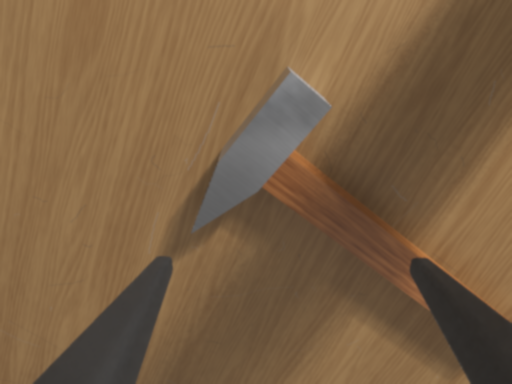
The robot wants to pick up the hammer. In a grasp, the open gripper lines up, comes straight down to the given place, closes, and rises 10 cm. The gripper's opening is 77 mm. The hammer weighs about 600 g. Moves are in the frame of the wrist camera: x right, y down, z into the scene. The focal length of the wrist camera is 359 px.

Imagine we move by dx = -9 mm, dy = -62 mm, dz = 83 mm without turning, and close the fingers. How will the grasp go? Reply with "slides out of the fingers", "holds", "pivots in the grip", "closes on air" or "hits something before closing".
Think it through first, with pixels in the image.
Open fingertips: [191, 123] and [330, 123]
Their height above the table: 18 mm
Way in: clear.
The fingers overlap it by 10 mm from their tips.
Width at the pads: 36 mm
Once gripped, the pads press on it about 25° from head-on.
Weight: about 600 g
Center of mass: [279, 163], 25 mm horizontally from the middle of where it's gripped
That's more twist than the pads can resist.
Answer: pivots in the grip
